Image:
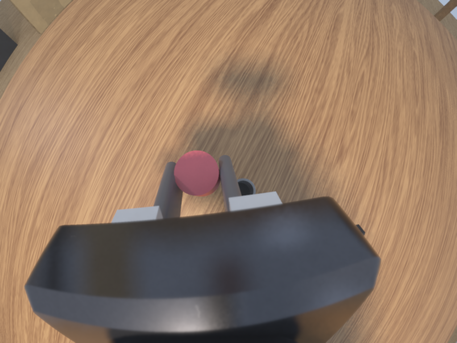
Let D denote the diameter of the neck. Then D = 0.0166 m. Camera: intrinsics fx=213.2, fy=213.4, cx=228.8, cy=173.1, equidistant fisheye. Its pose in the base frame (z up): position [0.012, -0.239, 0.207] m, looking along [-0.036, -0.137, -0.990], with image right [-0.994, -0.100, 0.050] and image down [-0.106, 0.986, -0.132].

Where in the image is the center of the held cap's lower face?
(201, 177)
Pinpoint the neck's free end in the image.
(243, 190)
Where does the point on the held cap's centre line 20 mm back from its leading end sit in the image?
(196, 173)
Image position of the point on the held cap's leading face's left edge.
(183, 177)
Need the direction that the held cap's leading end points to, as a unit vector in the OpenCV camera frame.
[0.01, 0.13, 0.99]
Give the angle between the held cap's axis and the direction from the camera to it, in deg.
10 degrees
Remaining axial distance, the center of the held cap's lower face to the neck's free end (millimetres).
Hard to tell from nearly end-on: about 8 to 23 mm. A look from the side would help.
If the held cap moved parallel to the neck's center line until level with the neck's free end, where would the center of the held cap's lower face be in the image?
(203, 179)
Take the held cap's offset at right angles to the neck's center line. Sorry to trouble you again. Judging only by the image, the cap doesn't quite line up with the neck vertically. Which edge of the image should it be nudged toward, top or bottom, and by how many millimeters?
Bottom, 7.3 mm
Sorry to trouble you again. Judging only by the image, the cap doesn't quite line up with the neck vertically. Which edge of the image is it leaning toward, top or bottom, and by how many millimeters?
Top, 7.3 mm
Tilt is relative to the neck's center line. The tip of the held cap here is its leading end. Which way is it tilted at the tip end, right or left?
right
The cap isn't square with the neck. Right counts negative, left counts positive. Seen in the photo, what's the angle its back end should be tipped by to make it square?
-3°
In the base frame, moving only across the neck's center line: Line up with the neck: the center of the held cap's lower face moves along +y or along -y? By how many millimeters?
+y, 4.6 mm
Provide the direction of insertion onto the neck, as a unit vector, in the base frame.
[0.00, 0.00, -1.00]
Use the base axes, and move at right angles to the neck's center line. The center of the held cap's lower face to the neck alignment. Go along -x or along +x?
-x
